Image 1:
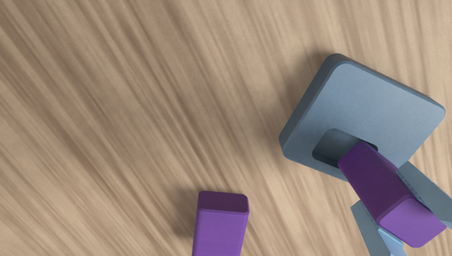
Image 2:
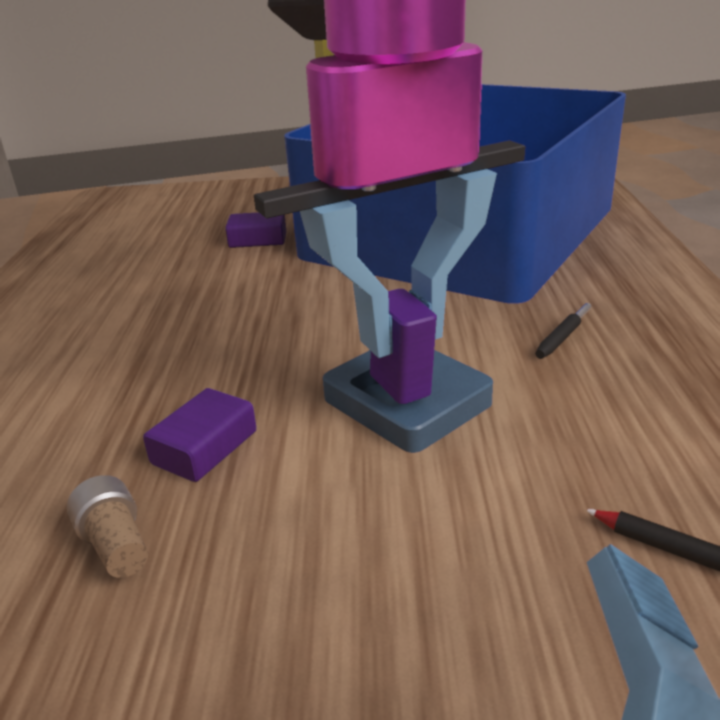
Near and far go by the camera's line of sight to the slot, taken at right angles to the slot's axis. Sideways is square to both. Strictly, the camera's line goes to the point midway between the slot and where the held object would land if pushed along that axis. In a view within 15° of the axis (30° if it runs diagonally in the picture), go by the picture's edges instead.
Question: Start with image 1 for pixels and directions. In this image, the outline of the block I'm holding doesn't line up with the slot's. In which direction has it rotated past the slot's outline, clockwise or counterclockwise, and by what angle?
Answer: Clockwise, 14°.

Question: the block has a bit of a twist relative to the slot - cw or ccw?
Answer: cw

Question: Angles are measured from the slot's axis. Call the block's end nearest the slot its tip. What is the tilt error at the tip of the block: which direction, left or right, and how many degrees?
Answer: Left, 3°

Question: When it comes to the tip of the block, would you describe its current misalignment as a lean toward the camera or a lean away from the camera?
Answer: Toward

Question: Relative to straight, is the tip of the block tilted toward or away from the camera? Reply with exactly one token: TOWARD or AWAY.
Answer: TOWARD

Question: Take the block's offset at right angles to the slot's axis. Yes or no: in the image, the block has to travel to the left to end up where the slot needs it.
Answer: Yes

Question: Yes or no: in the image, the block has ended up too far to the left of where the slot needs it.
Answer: No

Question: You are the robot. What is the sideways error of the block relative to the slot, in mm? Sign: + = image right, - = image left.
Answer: +4.8 mm

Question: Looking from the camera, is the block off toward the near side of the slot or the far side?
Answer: Far side

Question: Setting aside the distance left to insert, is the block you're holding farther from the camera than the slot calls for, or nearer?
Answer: Farther

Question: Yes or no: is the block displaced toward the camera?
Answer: No
